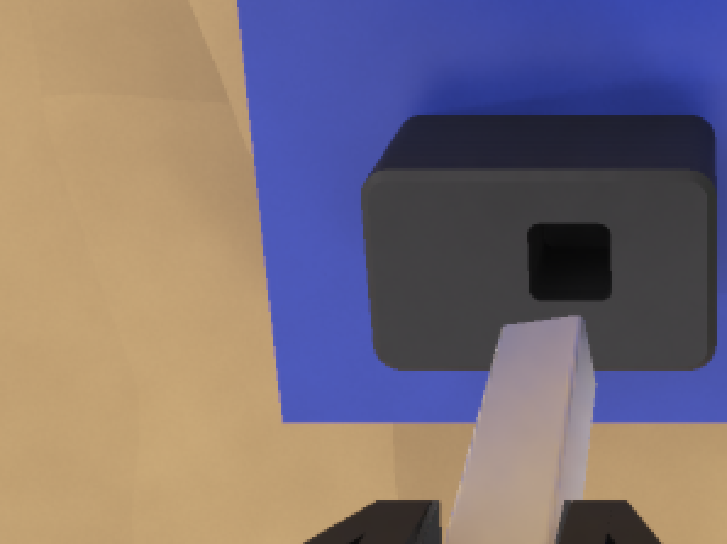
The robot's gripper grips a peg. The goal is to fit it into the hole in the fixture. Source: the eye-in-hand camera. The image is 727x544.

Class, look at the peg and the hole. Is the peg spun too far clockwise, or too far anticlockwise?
anticlockwise

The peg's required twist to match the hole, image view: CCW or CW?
CW

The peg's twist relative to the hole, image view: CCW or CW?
CCW
